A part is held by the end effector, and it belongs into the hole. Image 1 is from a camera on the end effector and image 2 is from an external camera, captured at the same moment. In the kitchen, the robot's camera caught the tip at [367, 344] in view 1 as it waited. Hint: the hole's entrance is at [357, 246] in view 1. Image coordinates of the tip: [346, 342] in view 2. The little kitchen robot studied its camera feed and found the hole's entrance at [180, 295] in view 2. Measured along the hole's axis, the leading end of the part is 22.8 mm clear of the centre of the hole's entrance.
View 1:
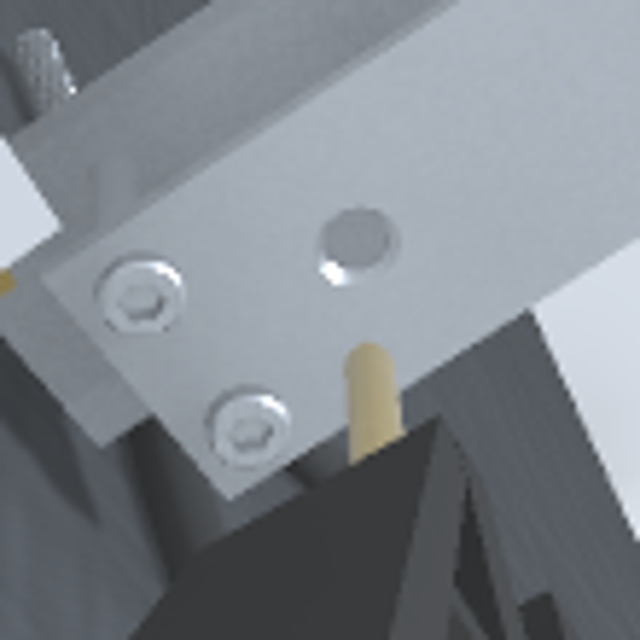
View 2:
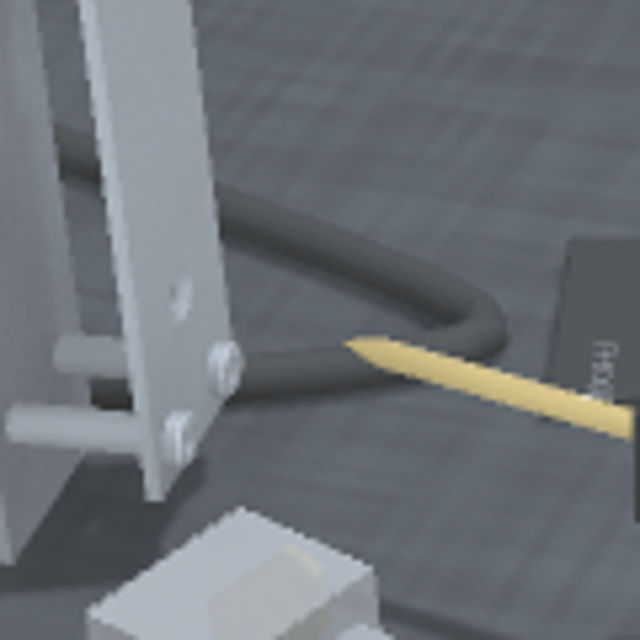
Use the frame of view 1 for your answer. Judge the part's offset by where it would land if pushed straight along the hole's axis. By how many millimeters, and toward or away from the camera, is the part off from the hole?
5.5 mm toward the camera.
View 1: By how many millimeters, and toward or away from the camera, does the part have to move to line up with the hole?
5.5 mm away from the camera.
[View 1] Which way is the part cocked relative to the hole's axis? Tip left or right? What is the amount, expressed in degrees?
Right, 4 deg
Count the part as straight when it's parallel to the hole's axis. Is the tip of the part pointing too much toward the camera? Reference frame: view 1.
No
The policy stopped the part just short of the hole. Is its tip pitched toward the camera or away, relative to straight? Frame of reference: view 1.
Its tip is pitched away from the camera.
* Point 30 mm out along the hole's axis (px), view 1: [436, 453]
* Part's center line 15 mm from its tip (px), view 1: [374, 416]
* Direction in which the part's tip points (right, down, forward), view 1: [-0.02, -0.23, 0.97]
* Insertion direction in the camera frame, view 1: [-0.17, -0.44, 0.88]
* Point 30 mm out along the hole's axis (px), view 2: [420, 318]
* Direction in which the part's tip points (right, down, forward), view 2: [-0.89, -0.22, 0.39]
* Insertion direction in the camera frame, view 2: [-0.98, -0.08, 0.17]
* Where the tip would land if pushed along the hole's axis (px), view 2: [163, 324]
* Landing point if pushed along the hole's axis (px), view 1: [313, 197]
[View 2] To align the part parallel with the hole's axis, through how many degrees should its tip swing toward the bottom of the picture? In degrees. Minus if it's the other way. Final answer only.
+9
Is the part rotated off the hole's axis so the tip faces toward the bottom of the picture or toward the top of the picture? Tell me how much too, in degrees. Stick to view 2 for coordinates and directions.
Up, 9 deg
